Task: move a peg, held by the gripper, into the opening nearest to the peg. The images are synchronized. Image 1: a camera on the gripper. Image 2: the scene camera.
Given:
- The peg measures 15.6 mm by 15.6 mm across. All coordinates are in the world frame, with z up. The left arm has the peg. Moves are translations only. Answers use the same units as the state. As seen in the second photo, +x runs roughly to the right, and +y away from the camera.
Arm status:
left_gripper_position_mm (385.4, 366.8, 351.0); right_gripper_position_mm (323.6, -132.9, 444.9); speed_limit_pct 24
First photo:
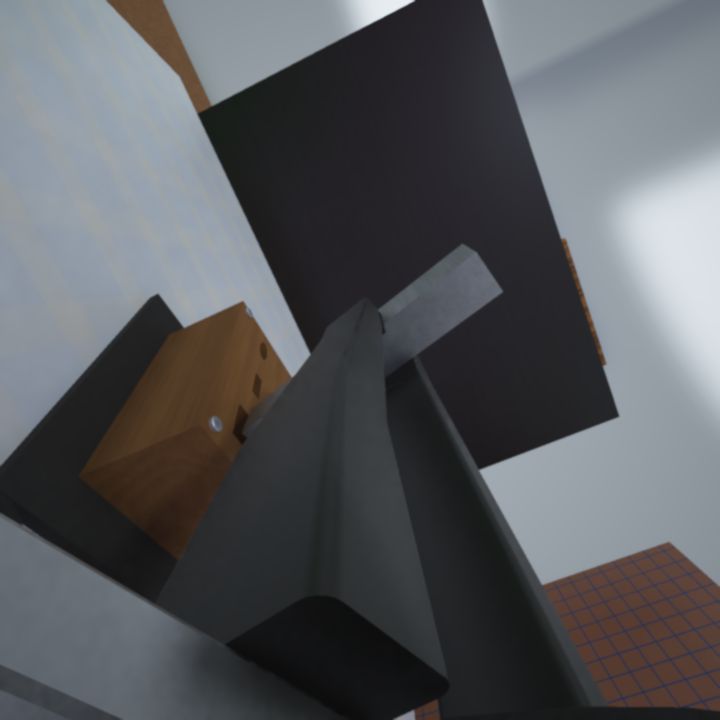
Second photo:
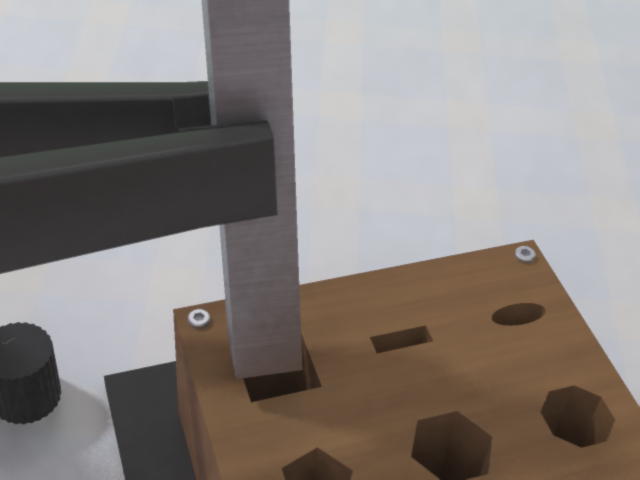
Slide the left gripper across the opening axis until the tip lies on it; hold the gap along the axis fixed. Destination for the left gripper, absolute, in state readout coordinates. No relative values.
(388.4, 368.1, 351.0)
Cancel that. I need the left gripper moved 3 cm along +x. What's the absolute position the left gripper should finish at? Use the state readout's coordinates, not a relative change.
(415.4, 366.8, 351.0)
